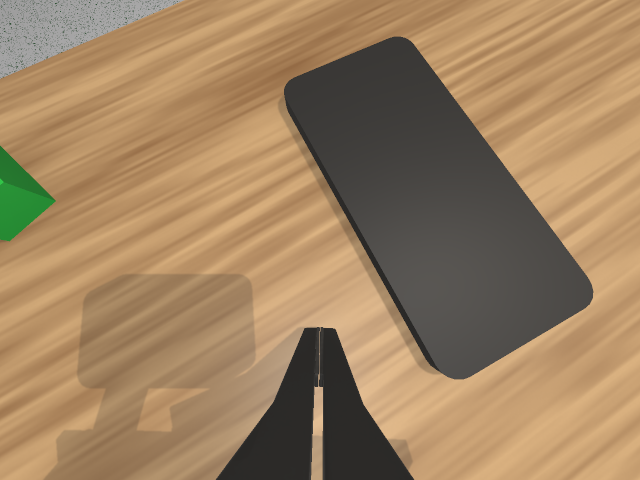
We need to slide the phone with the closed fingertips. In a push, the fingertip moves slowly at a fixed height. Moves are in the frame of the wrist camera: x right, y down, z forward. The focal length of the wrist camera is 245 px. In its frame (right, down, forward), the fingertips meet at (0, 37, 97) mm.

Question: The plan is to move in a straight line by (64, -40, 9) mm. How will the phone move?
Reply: It slides, and turns counterclockwise by about 25° (seen from above).
